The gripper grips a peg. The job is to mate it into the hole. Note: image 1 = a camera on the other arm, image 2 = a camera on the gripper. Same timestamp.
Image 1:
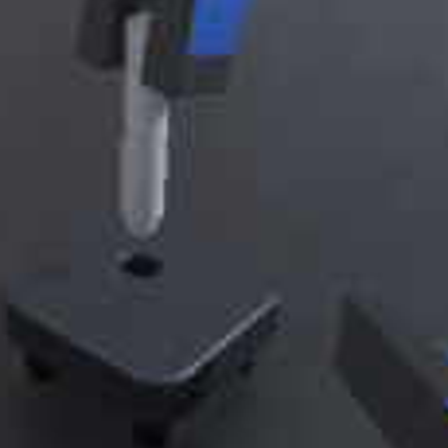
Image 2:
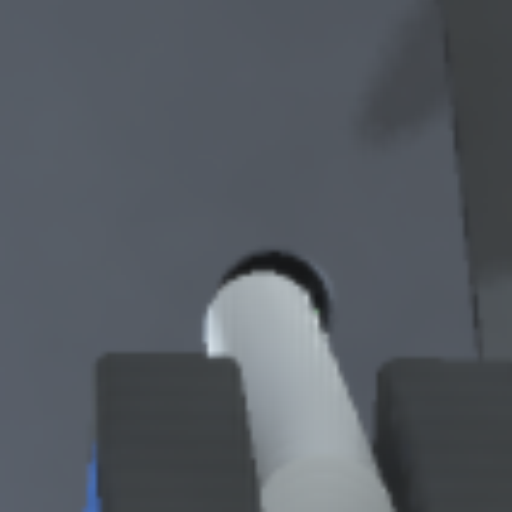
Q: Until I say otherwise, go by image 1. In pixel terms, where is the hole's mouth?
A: (140,264)
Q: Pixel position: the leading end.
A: (141,232)
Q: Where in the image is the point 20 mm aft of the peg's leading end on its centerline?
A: (145,113)
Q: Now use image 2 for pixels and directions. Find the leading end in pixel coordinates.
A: (255,310)
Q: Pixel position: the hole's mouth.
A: (274,309)
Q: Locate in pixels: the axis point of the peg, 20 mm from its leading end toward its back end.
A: (290,422)
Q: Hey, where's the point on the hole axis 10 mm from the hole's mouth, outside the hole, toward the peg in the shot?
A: (291,358)
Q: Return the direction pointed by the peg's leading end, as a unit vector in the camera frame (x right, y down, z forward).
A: [-0.03, -0.03, 1.00]
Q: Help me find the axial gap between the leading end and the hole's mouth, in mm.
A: 7.5
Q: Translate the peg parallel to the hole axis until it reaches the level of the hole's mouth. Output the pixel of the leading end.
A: (245,276)
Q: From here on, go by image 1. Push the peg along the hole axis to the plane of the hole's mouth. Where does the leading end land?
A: (139,273)
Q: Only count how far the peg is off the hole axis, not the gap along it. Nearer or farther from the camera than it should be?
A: nearer
